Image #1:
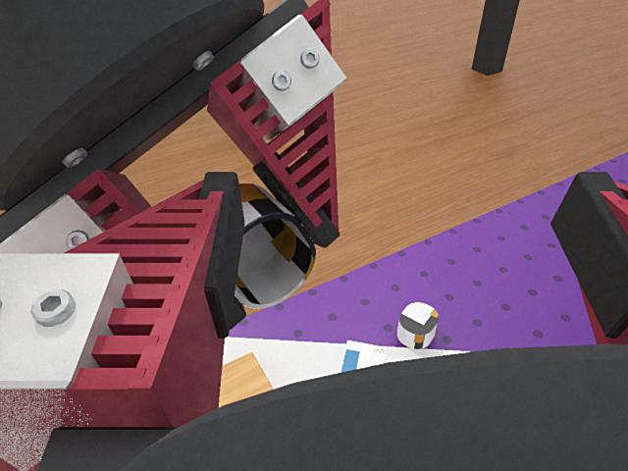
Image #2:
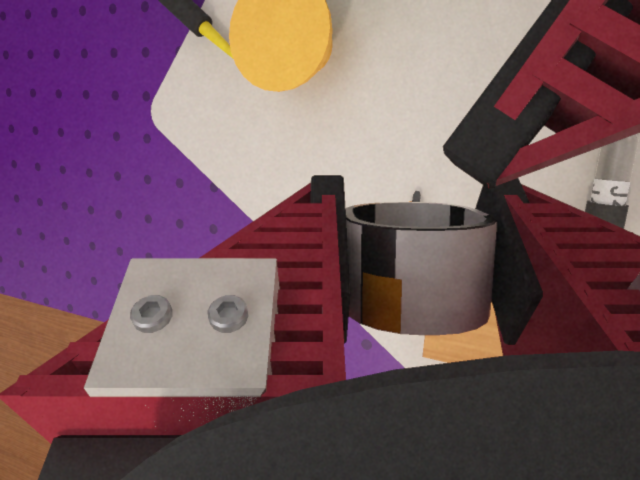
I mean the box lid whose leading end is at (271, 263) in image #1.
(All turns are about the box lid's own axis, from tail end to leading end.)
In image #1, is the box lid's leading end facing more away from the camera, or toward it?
toward
